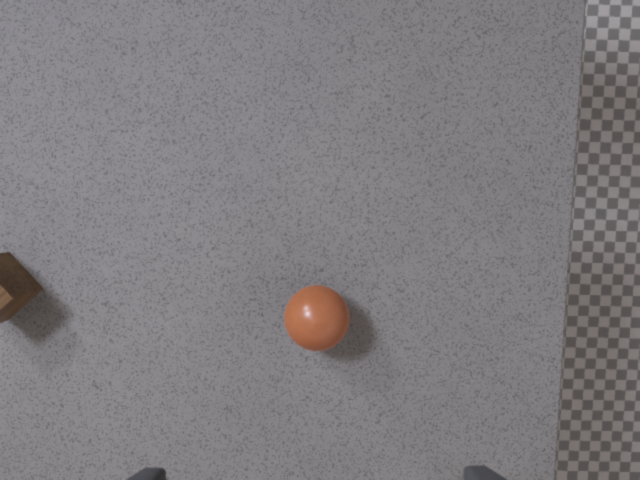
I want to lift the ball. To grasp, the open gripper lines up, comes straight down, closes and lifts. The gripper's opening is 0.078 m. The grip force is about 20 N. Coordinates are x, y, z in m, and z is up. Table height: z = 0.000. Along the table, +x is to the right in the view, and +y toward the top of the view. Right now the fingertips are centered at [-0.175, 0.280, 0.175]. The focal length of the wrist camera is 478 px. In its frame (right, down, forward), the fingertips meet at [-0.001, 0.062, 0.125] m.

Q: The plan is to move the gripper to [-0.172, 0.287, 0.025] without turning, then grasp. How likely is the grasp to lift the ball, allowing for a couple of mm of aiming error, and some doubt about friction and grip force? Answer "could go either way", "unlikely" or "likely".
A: could go either way
